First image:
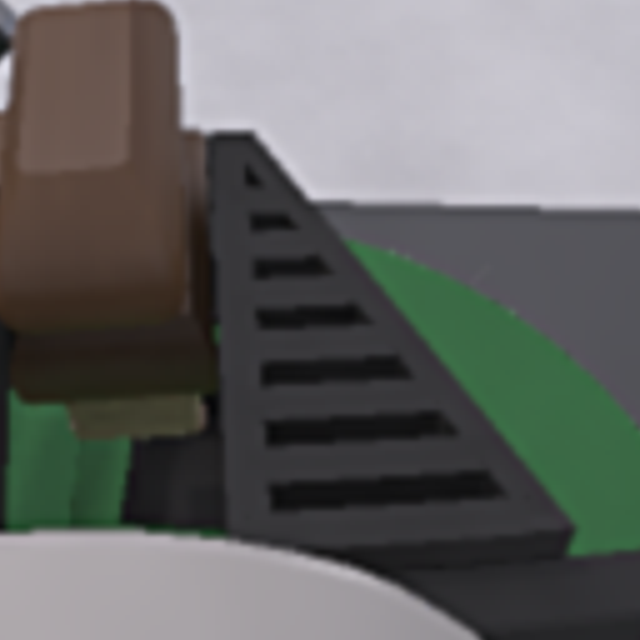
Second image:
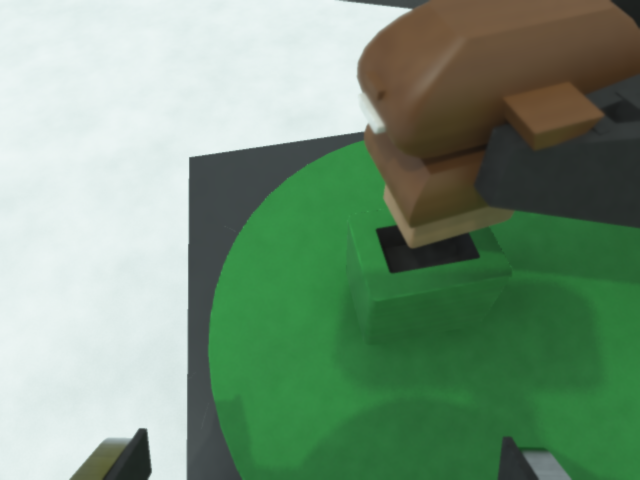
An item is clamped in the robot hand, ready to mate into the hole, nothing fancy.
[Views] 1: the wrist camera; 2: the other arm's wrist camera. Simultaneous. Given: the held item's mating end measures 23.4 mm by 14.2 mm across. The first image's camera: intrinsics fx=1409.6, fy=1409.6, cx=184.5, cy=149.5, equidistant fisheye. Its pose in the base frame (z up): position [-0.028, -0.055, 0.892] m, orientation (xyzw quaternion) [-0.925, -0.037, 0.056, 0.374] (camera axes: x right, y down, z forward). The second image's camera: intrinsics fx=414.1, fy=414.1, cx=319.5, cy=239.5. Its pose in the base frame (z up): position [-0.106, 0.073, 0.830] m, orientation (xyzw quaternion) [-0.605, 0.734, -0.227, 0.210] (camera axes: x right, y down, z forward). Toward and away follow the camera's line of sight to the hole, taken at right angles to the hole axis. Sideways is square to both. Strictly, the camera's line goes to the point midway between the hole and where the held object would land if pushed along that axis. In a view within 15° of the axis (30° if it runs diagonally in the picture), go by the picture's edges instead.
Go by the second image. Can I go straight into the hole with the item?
Not yet. Twist the item 7 degrees clockwise, as seen from its top. Shift the item 1.7 mm left and 4.0 mm to the far side. Then push it straight in.
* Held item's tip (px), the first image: (139, 356)
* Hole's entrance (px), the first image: (187, 446)
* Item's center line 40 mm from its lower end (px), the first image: (82, 109)
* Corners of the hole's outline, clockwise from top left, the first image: (142, 367), (252, 372), (236, 532), (117, 525)
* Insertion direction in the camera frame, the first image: [0.08, 0.70, 0.71]
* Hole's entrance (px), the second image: (426, 242)
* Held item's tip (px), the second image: (444, 210)
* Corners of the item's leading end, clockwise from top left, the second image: (384, 200), (474, 176), (506, 220), (410, 249)
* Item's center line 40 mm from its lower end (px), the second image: (510, 29)
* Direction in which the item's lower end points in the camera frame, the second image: [0.02, 0.56, 0.83]
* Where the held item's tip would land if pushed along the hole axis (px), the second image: (429, 256)
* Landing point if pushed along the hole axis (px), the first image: (153, 440)
